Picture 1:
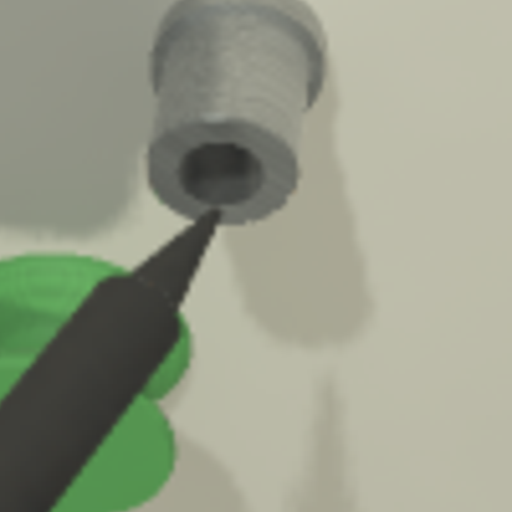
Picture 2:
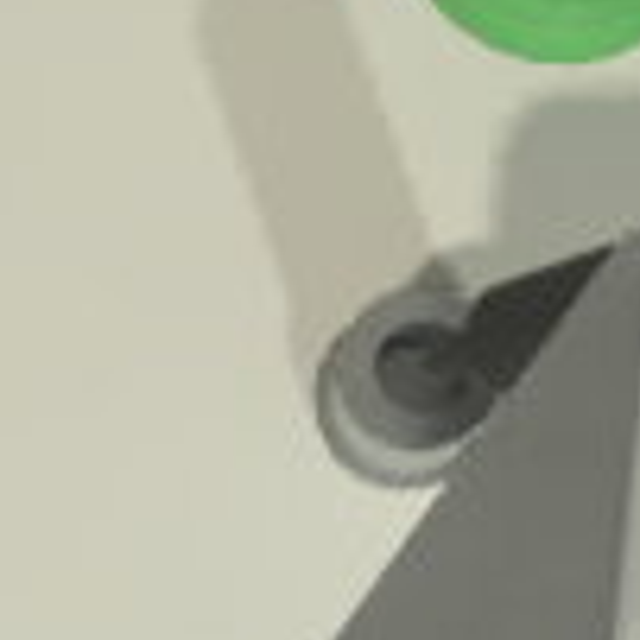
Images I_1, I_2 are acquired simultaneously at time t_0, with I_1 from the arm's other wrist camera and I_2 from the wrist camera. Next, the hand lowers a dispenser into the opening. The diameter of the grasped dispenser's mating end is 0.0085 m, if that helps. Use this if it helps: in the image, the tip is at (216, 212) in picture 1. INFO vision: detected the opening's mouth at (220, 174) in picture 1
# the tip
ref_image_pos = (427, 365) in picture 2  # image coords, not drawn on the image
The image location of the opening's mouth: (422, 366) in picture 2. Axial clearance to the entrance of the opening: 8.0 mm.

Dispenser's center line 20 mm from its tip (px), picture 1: (137, 312)
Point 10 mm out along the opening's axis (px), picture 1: (212, 230)
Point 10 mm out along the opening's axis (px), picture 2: (430, 352)
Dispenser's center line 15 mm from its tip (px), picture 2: (491, 345)
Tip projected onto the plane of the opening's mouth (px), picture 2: (421, 376)
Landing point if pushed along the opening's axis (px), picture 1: (222, 168)

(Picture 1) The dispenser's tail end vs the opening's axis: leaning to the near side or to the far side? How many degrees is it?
1.8° to the near side

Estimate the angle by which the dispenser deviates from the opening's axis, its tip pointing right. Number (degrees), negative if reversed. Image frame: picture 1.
21.4

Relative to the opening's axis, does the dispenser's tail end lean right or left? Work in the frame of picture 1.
Left

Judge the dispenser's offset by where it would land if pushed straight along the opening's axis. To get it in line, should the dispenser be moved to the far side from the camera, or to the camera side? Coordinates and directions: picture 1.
To the far side from the camera, 1.1 mm.

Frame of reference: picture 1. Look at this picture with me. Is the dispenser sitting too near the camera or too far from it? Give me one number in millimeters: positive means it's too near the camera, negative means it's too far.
+1.1 mm

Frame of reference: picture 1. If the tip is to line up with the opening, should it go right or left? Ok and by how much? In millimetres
0.2 mm left
